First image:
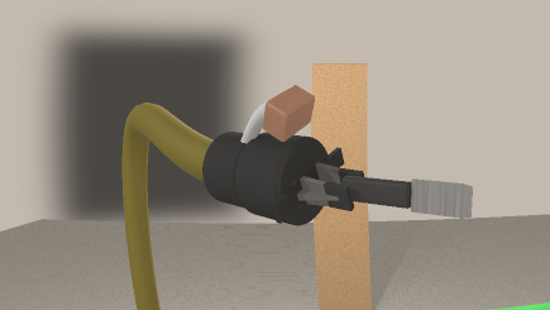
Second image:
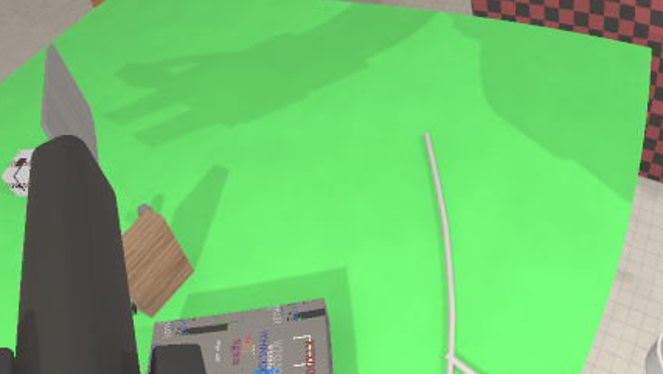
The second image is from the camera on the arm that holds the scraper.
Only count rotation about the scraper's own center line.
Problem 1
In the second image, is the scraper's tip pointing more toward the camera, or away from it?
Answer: Away
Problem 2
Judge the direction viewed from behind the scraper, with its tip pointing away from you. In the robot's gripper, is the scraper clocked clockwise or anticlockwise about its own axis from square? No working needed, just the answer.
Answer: Anticlockwise
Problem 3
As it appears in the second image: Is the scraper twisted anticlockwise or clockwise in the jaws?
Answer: Anticlockwise
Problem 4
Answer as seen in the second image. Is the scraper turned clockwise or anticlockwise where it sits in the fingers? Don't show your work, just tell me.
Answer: Anticlockwise
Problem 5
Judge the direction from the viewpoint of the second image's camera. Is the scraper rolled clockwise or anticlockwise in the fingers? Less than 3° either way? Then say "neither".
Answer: Anticlockwise
